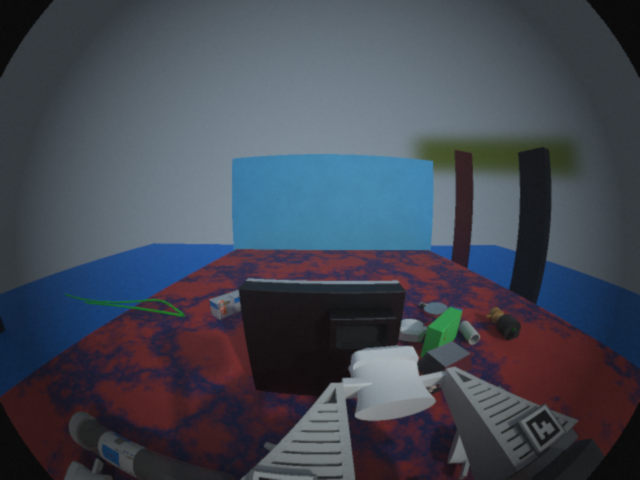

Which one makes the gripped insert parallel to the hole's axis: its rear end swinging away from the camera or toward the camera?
toward
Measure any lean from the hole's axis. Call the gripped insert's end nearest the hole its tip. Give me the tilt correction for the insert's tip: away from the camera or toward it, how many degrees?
Away from the camera, 6.9°
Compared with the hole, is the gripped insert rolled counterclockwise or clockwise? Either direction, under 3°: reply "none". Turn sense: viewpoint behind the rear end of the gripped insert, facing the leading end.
none
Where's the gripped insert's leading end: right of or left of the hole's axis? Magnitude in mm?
right, 6.7 mm
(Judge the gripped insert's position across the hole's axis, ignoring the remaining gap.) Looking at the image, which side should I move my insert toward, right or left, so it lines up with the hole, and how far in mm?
Left, 6.7 mm
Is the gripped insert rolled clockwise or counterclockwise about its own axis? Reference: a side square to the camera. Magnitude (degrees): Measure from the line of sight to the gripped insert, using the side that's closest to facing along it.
clockwise, 20.4°
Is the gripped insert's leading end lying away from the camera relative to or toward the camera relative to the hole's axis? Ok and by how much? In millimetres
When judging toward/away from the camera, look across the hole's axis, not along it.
toward, 4.3 mm
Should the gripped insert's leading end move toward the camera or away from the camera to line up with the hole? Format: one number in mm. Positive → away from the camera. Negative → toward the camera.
4.3
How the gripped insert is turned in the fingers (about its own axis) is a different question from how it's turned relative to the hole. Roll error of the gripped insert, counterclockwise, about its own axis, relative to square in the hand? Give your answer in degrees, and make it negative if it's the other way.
0.0
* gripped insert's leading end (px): [380, 354]
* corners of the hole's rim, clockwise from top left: [336, 324], [390, 323], [386, 347], [335, 348]
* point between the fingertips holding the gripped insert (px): [396, 384]
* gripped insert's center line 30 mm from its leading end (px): [395, 404]
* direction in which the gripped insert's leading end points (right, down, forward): [0.00, -0.27, 0.96]
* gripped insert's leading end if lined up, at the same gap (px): [368, 364]
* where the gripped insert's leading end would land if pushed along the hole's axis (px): [371, 327]
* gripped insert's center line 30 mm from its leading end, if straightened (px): [394, 399]
